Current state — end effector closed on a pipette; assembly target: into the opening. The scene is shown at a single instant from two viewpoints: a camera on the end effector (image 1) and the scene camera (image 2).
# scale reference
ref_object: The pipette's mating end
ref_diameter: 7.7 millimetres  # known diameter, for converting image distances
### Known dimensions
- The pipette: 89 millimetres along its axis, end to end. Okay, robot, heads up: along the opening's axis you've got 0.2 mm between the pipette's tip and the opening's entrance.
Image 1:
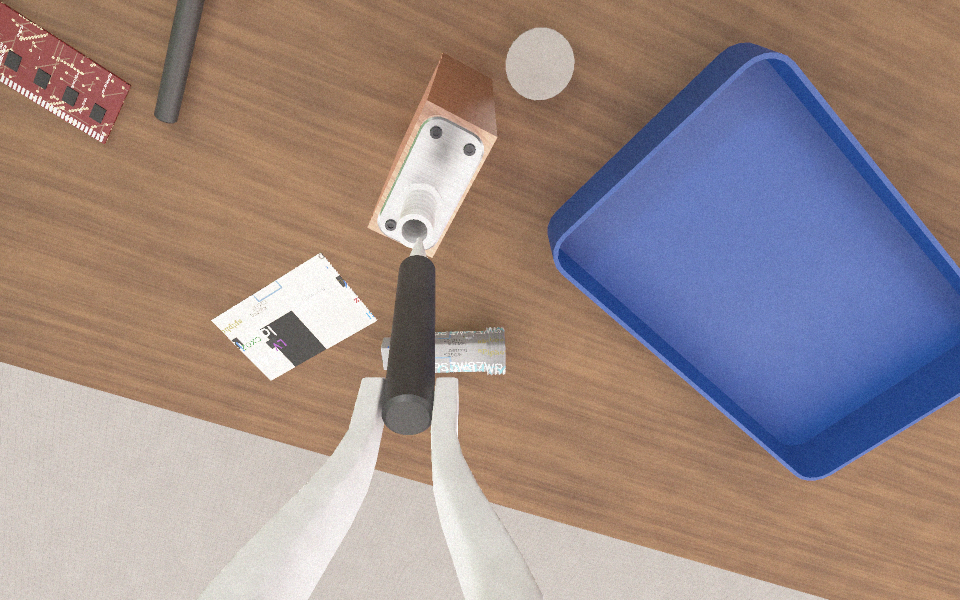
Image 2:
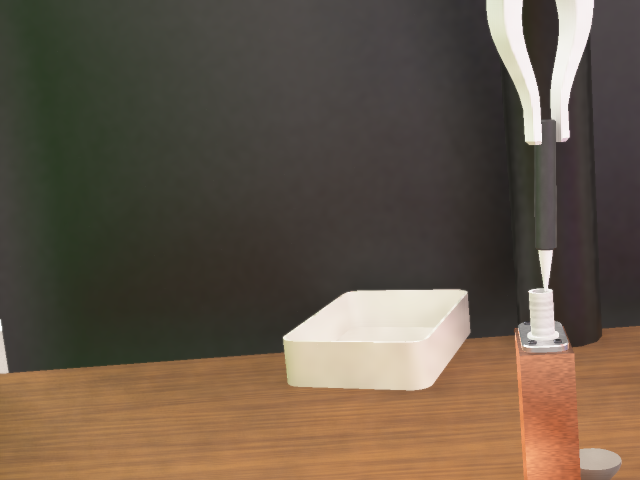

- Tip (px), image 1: (419, 239)
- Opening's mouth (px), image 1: (414, 231)
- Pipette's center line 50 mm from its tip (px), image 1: (414, 318)
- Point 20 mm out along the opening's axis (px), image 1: (408, 258)
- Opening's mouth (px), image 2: (540, 291)
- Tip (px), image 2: (545, 291)
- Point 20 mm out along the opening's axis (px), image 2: (538, 253)
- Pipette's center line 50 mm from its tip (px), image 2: (545, 196)
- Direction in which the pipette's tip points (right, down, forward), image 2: [0.04, 0.99, 0.14]
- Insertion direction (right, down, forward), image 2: [0.10, 0.98, 0.16]
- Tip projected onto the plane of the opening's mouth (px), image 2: (545, 291)
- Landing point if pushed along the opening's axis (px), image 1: (419, 239)
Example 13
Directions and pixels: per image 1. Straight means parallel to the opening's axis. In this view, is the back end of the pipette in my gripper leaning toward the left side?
No
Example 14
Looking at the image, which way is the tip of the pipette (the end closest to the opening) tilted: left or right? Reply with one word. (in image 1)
left
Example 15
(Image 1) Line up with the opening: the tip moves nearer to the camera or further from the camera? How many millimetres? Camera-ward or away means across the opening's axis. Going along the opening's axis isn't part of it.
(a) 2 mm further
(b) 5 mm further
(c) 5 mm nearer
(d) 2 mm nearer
d
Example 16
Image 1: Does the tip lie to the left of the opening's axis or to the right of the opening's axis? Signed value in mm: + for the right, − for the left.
+2
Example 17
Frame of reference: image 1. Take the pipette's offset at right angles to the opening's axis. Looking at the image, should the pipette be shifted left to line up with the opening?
Yes
